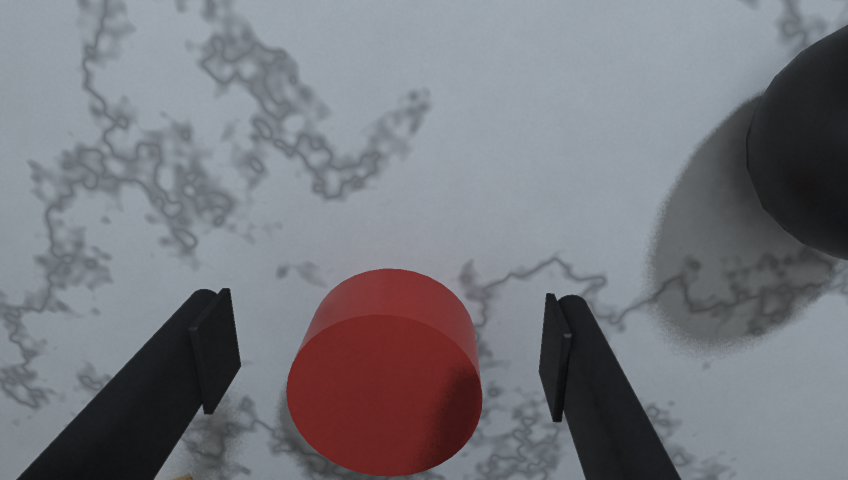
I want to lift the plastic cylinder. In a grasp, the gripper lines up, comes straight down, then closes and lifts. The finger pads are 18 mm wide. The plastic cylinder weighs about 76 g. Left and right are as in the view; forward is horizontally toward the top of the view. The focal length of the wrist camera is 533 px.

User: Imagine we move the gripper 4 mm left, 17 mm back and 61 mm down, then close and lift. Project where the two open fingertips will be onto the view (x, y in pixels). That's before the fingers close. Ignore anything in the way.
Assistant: (299, 275) and (492, 278)

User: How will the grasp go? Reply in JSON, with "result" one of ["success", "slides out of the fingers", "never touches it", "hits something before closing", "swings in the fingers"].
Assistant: {"result": "slides out of the fingers"}

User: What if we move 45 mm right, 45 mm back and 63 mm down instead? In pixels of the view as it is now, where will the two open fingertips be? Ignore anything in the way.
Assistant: (448, 348) and (631, 352)

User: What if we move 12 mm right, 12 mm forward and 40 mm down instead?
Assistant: (329, 212) and (564, 215)
